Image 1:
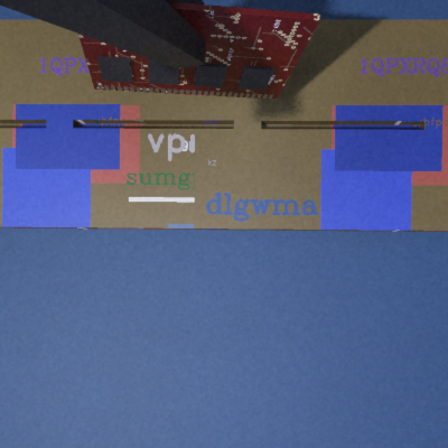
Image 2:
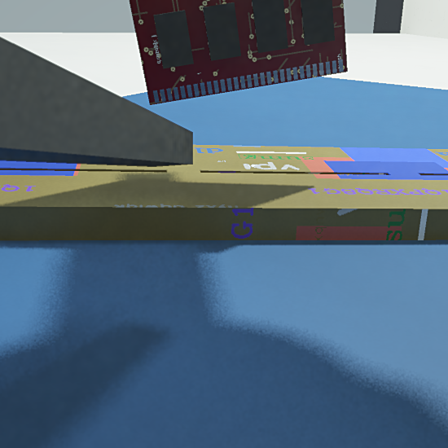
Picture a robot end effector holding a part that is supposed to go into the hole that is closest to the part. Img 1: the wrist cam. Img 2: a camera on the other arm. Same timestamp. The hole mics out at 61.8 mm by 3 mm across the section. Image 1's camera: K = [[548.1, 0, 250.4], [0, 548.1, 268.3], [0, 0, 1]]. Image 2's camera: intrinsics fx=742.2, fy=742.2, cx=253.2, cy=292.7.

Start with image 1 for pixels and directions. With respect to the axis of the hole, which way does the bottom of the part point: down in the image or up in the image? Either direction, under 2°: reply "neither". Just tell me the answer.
down
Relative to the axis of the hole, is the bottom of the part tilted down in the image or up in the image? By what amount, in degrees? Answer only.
5° down
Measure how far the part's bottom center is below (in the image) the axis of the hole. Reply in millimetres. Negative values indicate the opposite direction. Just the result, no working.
-3.9
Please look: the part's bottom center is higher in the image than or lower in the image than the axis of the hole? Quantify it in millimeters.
3.9 mm higher
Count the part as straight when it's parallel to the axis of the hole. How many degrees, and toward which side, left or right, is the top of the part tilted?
11 degrees, right
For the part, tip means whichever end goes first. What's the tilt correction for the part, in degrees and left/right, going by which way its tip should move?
11° right
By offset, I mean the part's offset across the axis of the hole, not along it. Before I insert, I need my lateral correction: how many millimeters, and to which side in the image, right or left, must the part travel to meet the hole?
17.1 mm, left
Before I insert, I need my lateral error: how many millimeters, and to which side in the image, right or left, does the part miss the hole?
17.1 mm, right
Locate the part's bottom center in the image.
(188, 92)
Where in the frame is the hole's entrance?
(153, 124)
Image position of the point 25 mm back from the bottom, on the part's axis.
(192, 58)
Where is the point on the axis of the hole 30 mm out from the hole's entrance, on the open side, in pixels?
(134, 101)
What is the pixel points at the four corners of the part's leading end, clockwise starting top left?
(97, 85), (273, 94), (273, 99), (97, 89)
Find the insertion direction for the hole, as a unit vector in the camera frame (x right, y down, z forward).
[0.02, -0.02, 1.00]
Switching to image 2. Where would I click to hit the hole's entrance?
(296, 172)
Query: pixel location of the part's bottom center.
(249, 88)
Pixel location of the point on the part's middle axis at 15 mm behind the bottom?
(242, 36)
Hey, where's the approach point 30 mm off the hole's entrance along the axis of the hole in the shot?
(303, 76)
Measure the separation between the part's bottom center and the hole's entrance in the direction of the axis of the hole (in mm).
26.6
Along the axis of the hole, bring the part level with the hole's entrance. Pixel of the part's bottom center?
(245, 175)
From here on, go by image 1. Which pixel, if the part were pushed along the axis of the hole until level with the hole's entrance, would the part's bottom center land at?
(197, 113)
